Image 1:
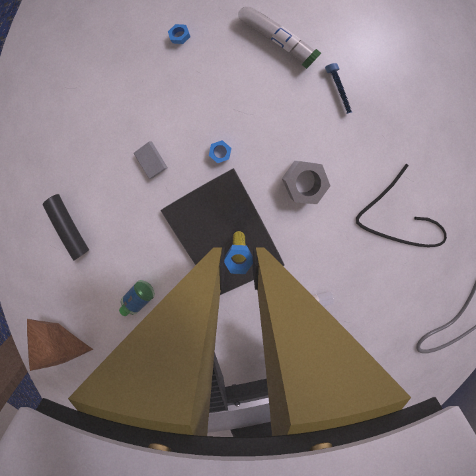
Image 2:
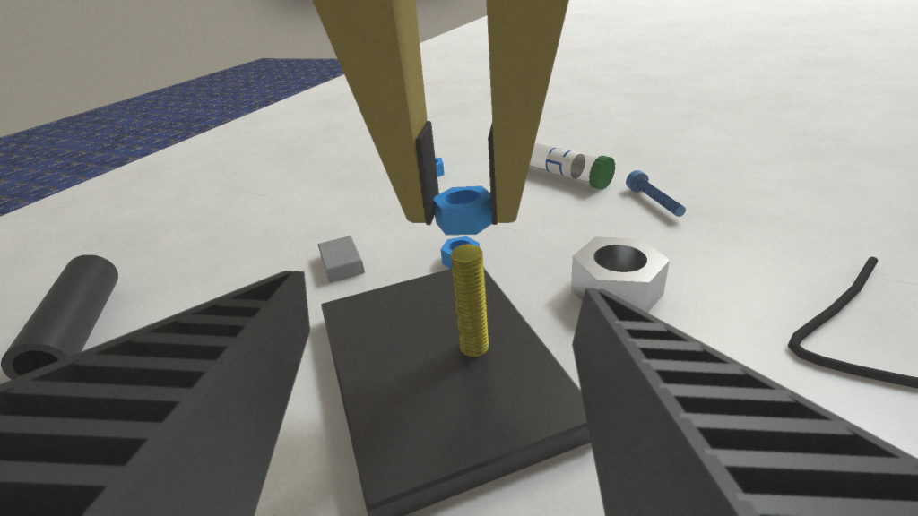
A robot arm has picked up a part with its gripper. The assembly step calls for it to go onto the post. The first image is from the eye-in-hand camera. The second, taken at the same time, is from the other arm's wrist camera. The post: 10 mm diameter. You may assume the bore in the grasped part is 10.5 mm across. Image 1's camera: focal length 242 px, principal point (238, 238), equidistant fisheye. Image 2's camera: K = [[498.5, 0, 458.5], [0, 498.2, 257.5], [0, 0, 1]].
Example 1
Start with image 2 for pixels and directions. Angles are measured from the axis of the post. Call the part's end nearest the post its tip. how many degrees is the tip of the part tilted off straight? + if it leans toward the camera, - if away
+3°
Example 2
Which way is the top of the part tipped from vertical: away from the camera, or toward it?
away
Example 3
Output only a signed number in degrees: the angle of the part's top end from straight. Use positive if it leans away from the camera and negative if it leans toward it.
3
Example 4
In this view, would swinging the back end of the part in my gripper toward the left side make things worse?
Yes
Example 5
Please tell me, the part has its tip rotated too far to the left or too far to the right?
Too far to the right.
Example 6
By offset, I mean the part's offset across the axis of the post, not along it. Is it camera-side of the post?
No.
